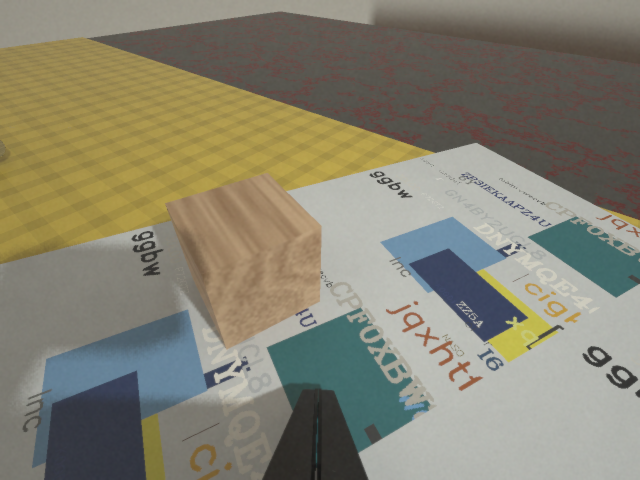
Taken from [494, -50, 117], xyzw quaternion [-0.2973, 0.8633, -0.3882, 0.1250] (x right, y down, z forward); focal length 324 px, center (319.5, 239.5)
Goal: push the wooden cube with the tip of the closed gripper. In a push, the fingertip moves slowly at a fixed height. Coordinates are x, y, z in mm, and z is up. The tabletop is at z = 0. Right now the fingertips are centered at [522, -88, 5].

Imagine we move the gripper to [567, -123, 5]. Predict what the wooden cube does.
It slides, and turns counterclockwise by about 30° (seen from above).
